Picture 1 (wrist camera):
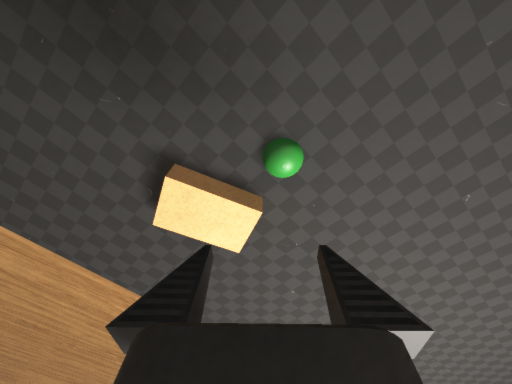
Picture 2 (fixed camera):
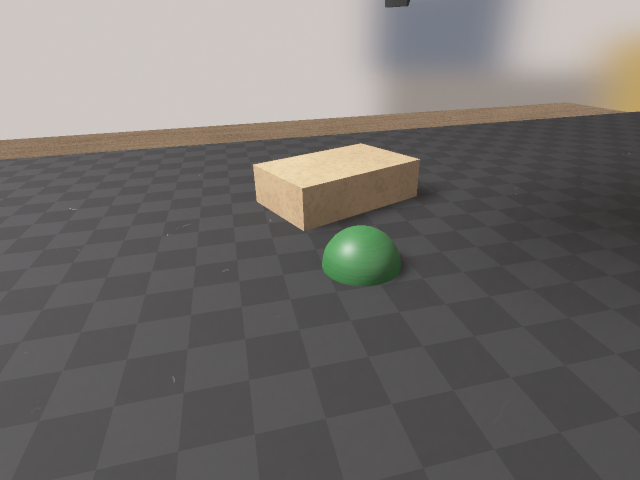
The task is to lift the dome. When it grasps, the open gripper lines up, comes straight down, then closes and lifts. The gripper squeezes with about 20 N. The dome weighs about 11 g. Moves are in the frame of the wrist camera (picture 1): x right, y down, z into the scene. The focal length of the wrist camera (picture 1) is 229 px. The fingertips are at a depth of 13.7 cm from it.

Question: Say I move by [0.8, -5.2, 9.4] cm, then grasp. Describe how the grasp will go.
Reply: It slips out as the fingers close.
